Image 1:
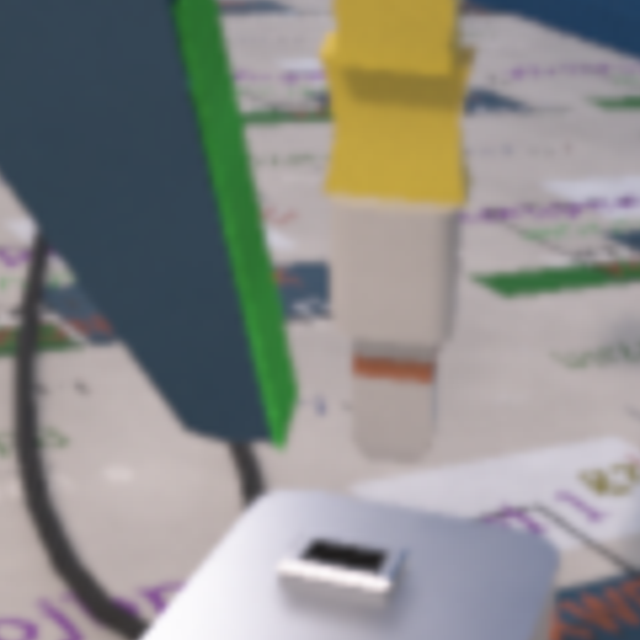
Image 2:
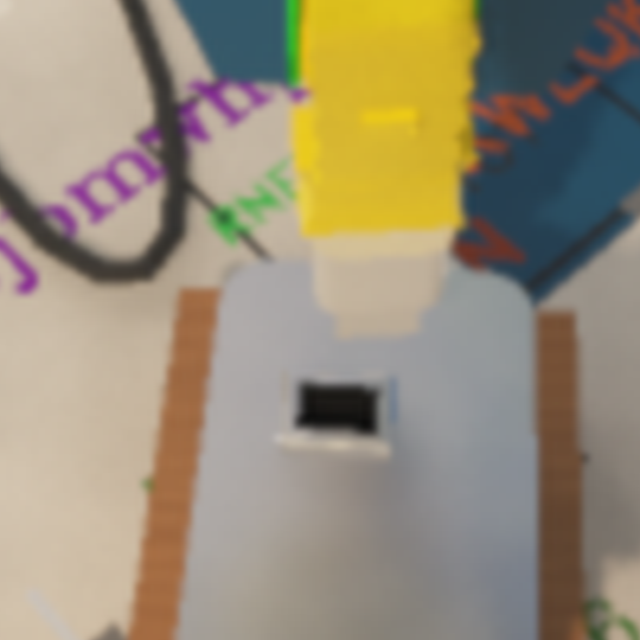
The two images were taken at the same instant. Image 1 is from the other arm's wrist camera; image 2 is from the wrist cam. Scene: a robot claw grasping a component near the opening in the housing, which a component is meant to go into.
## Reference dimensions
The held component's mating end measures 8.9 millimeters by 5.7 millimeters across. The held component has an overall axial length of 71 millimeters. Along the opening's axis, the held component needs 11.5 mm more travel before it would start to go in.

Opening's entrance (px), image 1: (344, 556)
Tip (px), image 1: (394, 453)
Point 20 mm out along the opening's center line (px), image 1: (354, 394)
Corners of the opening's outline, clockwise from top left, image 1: (312, 537), (391, 551), (377, 575), (296, 560)
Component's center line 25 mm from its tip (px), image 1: (396, 254)
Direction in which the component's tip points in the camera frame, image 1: [-0.07, 0.74, 0.67]
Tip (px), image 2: (375, 320)
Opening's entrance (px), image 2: (337, 407)
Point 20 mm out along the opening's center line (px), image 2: (340, 322)
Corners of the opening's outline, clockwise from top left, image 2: (299, 381), (379, 386), (377, 435), (294, 429)
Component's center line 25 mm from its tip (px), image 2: (378, 234)
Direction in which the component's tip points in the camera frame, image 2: [0.07, 0.35, 0.93]
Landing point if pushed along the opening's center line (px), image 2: (371, 368)
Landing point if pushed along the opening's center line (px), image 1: (387, 542)
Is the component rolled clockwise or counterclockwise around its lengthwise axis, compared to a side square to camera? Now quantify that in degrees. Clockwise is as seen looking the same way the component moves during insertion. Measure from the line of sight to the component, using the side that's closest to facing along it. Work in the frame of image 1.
Can't tell exactly from this view: somewhere between 32 degrees clockwise and 1 degree counterclockwise. A closer look or another angle would help.
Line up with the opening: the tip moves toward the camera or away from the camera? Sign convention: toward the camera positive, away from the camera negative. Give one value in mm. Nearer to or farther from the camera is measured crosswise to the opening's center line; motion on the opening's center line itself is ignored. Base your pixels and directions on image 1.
4.5
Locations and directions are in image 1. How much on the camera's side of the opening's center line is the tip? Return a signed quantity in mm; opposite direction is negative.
-4.5
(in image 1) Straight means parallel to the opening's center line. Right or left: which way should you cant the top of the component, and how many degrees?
Right, 3 degrees
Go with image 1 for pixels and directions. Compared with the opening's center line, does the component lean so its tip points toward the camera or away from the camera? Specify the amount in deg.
11 degrees away
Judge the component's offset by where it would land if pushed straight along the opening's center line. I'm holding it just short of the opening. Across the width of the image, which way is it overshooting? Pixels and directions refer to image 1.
To the right.
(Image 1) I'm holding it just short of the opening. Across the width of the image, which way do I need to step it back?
To the left.
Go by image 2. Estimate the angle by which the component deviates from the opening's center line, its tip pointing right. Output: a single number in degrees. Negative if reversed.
1
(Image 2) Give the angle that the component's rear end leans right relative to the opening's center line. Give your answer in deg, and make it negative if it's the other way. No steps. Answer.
-1
